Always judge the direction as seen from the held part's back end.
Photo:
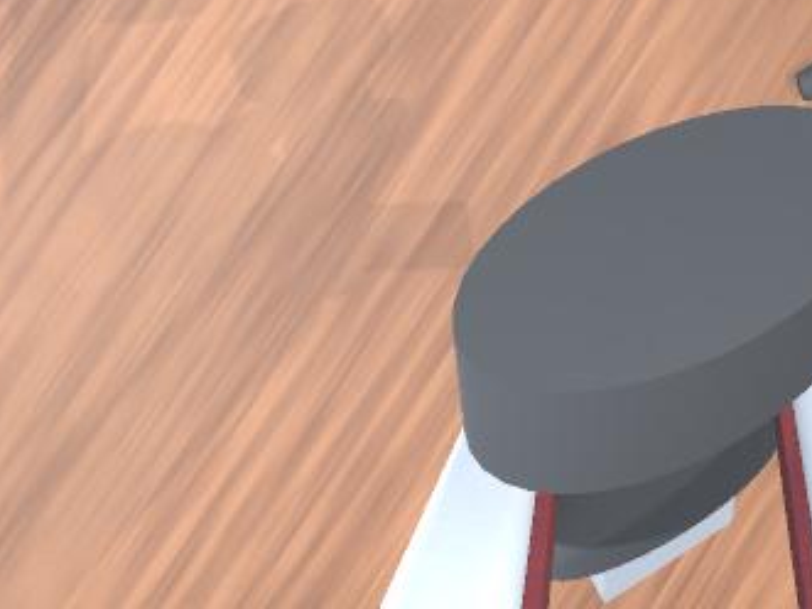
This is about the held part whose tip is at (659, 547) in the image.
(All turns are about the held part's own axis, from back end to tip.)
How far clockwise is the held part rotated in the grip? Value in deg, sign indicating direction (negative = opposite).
-31
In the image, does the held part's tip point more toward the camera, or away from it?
Away
